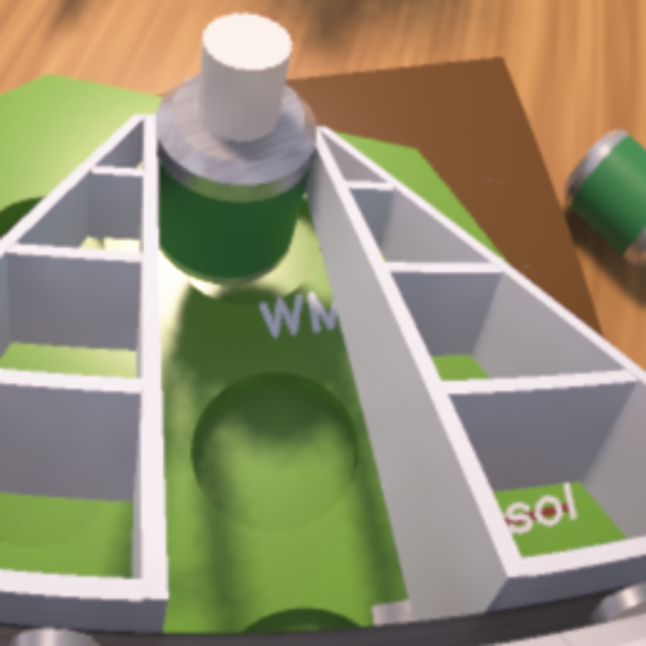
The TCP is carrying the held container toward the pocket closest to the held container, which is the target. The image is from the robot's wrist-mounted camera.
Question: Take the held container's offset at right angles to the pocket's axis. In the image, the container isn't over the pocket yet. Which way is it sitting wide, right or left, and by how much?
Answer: Left, 4 mm
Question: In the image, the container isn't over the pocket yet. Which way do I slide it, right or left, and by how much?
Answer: Right, 4 mm
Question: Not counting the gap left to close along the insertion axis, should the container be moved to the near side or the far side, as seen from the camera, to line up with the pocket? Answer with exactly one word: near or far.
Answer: far
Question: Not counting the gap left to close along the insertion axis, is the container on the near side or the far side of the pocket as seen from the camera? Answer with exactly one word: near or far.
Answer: near
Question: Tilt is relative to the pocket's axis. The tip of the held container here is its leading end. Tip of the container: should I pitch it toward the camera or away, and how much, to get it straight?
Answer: Away, 9°
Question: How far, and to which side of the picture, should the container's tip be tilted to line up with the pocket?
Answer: 8° to the right
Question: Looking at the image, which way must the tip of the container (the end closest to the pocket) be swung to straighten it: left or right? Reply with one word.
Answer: right
